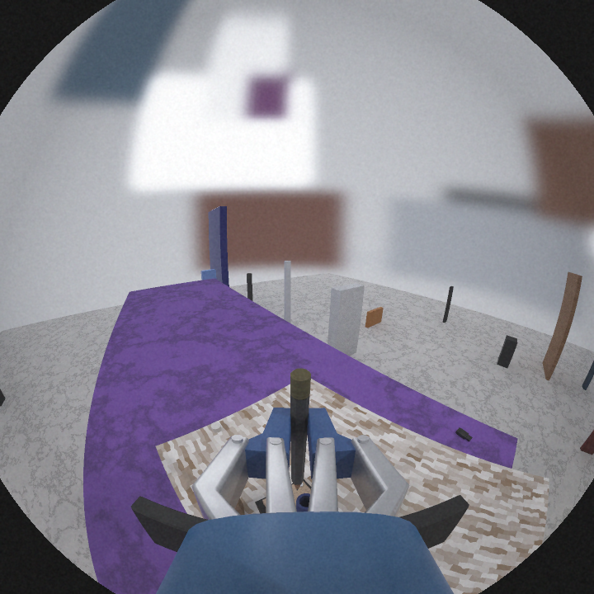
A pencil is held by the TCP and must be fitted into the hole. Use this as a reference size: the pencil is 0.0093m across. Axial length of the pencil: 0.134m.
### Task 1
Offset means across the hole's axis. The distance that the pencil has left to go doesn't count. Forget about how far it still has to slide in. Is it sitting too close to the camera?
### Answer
No
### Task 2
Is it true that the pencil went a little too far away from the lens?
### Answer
Yes
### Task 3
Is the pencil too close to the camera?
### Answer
No.
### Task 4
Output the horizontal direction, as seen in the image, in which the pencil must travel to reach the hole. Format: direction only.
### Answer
right
